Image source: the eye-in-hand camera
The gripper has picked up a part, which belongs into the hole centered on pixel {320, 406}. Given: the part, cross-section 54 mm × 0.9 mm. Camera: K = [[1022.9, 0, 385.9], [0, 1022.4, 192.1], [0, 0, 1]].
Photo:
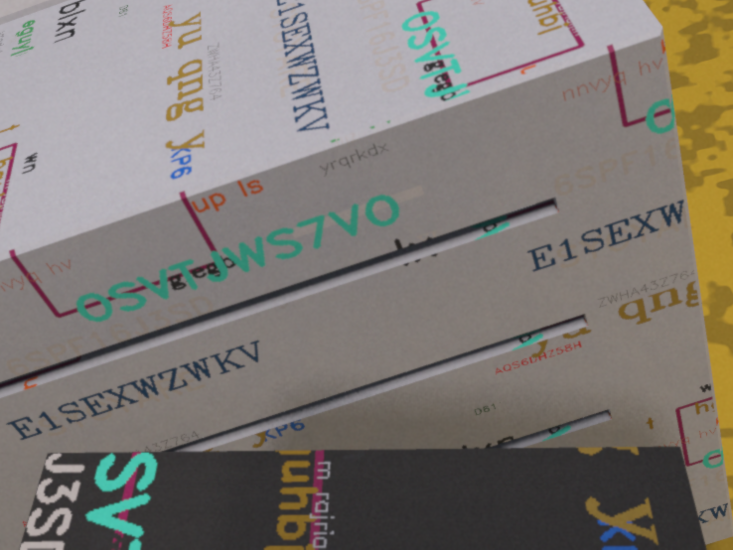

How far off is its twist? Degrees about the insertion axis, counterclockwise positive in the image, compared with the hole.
-15.6

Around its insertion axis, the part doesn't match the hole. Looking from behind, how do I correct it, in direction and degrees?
Counter-clockwise by 15.6°

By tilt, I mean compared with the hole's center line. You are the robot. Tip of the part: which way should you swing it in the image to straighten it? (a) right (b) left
b

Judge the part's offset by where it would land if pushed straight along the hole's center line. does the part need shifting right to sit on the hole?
no

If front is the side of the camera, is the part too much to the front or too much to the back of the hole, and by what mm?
Too much to the front, 7.3 mm.

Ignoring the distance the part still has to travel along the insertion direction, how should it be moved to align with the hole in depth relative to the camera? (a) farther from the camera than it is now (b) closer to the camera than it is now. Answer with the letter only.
a

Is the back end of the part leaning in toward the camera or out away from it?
away

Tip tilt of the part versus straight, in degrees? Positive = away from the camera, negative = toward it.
-2.0°

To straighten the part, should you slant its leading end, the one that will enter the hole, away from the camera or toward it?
away
